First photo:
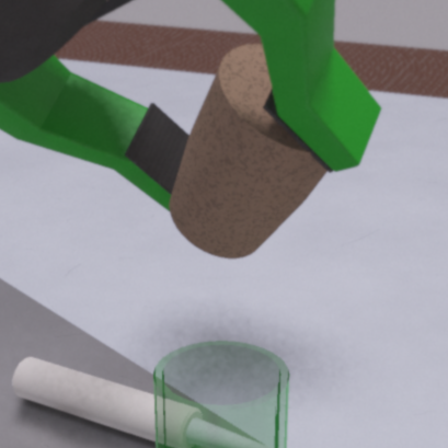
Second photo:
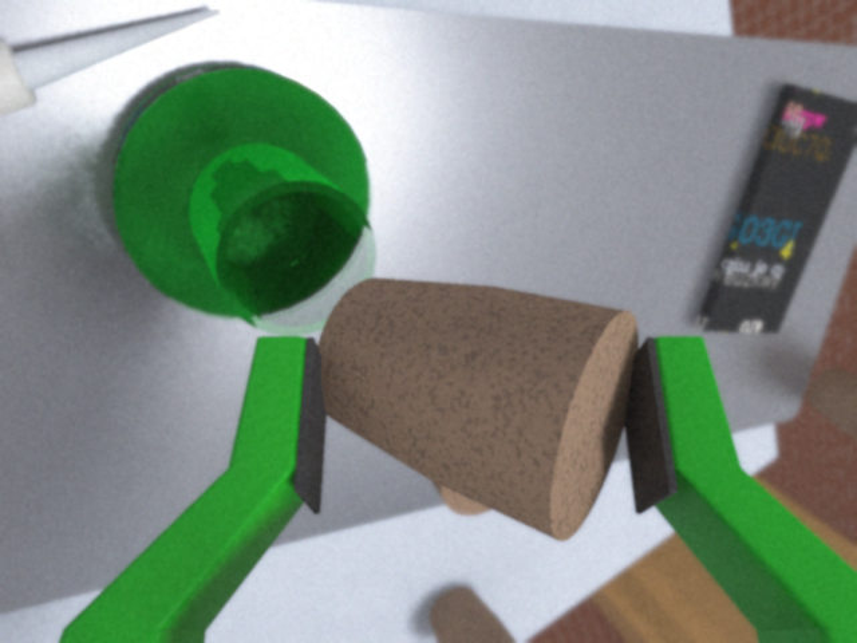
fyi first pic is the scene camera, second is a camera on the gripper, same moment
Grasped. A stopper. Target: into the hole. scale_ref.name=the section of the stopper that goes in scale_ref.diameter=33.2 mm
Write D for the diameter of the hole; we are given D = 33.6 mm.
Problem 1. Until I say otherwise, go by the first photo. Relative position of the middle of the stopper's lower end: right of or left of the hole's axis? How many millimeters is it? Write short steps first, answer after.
Leading end at (217,218), hole at (221,373)
Gap along the axis ≈ 47.0 mm
Pushed straight in, it lands at (217,372)
Its miss has a component of 3.9 px left
Scale that way ≈ 3.53 px/mm
Offset = 3.9 / 3.53 = 1.1 mm
Answer: 1.1 mm left
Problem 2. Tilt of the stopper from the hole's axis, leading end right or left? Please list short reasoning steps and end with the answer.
Leading end at (217,218)
30 mm back along its center line: (264,138)
If it were straight, that would be at (216,106)
The difference has a component of 46.8 px right
At about 4.07 px/mm, that's 46.8 / 4.07 = 11.5 mm
Its tail end leans asin(11.5 / 30) = 23° that way, so its leading end points left
Answer: left
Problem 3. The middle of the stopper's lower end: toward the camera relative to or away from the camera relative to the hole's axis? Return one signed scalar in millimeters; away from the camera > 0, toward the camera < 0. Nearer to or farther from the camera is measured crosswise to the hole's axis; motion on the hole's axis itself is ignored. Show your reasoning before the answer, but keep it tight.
The first photo: leading end at (217,218), hole at (221,373)
The second photo: leading end at (363,350), hole at (299,261)
Let g be the gap along the axis, d the offset away from the first photo's camera, and s the offset to the right in the first photo
s ≈ -1.1 mm
In the first photo it looks 40.6 mm out along the axis: 0.86 g + 0.51 d = 40.6
In the second photo it looks 19.3 mm out along the axis: 0.41 g - 0.89 d - 0.21 s = 19.3
Solving: g = 47.1 mm, d = 0.3 mm
Answer: 0.3
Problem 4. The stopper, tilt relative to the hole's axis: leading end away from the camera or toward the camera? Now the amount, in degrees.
24° away
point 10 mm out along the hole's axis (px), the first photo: (221,342)
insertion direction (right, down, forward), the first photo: [0.00, 0.89, 0.46]
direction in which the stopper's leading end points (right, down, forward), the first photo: [-0.39, 0.57, 0.72]
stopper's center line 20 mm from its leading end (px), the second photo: (459,381)
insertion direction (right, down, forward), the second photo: [-0.42, -0.40, 0.82]
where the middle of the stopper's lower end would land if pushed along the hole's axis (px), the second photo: (296,264)
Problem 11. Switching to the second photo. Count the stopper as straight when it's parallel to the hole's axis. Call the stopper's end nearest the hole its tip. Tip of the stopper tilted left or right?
Left
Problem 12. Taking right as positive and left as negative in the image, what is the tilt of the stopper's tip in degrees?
-33°
